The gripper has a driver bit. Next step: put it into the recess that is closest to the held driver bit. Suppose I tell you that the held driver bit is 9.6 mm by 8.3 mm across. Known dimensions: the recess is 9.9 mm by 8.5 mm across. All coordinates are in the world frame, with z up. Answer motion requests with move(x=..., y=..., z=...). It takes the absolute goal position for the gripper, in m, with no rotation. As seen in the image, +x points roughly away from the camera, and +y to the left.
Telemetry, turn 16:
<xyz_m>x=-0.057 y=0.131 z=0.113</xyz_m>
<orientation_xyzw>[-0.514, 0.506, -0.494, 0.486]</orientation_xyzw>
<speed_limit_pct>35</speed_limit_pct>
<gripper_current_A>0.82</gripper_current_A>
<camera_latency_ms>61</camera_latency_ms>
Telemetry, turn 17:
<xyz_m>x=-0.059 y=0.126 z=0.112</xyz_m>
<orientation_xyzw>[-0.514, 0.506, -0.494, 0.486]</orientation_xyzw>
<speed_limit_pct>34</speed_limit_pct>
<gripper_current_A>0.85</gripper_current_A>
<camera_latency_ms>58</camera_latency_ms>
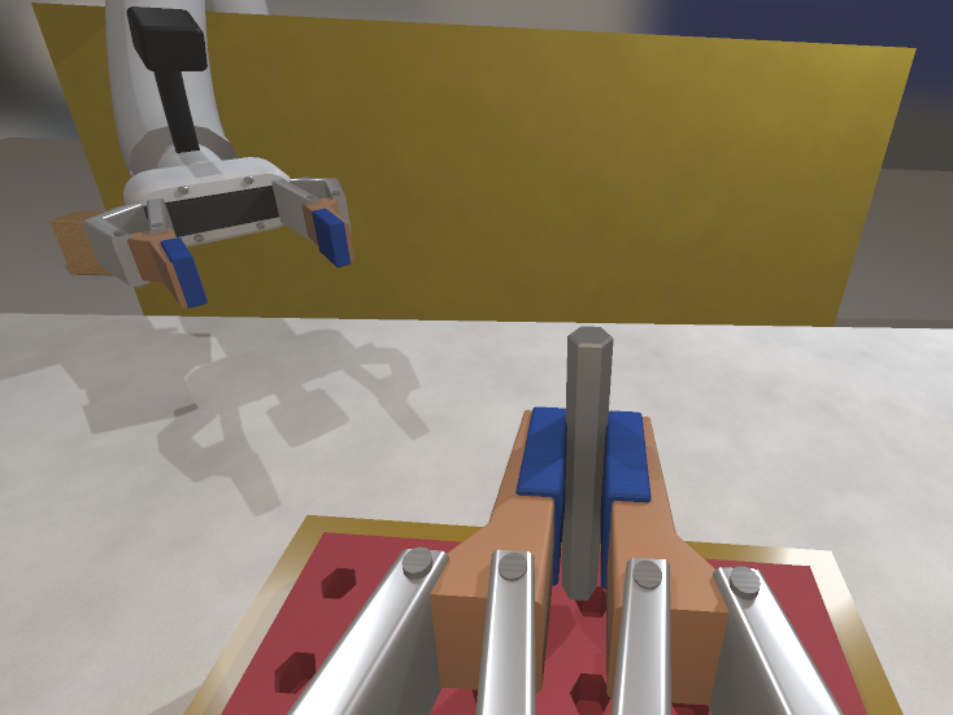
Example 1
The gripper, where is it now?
x=-0.059 y=0.126 z=0.112
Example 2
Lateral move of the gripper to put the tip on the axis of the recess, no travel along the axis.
move(x=-0.059, y=0.122, z=0.112)
